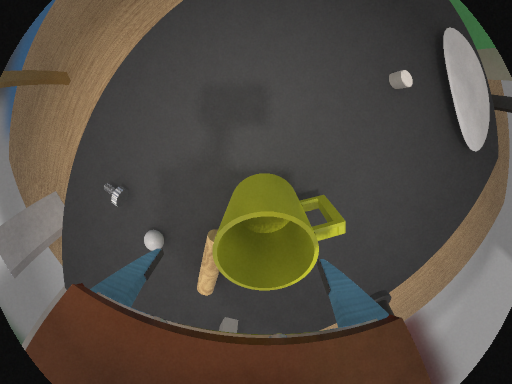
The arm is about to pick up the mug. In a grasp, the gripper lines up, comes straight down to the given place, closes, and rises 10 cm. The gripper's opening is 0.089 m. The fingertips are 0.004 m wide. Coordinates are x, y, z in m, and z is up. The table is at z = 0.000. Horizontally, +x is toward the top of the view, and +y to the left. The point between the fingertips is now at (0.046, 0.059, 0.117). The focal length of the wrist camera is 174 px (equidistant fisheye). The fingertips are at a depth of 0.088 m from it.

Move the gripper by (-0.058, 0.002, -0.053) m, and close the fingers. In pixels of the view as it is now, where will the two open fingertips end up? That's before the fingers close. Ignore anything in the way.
(201, 261) and (290, 266)

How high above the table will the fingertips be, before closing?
0.064 m

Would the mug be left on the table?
Yes
